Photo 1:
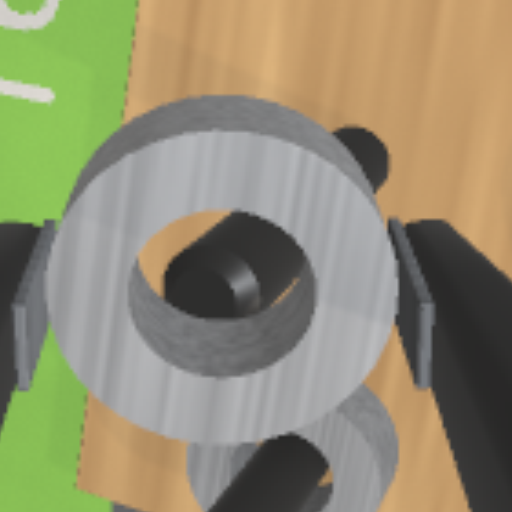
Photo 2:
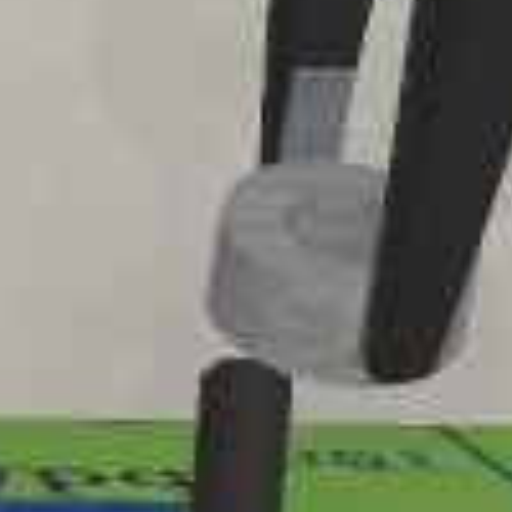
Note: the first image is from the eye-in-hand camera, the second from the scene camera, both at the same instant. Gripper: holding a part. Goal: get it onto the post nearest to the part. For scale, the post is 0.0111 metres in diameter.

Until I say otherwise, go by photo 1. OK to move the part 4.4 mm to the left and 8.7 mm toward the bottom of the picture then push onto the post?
Not yet. Swing the part's rear end 21° to the left and 3° toward the top of the picture, pivoting on its leading end. Then make that move, and guide it straight on.
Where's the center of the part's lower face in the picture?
x=221, y=244
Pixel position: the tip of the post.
x=203, y=300
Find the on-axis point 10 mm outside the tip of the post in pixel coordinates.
x=166, y=333
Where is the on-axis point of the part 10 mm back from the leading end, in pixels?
x=222, y=285
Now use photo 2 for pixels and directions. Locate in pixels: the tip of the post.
x=248, y=363
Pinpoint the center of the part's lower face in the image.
x=334, y=317
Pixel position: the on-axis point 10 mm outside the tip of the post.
x=254, y=280
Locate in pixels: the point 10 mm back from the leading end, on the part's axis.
x=348, y=245
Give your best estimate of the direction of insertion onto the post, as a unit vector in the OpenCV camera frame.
[-0.08, 0.98, 0.19]
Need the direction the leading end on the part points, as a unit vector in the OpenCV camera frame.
[-0.14, 0.85, 0.51]
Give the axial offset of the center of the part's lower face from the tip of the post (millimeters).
6.5
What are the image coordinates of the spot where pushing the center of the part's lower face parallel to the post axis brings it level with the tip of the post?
x=330, y=371
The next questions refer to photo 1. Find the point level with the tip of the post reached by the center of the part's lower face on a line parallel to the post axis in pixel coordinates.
x=244, y=226
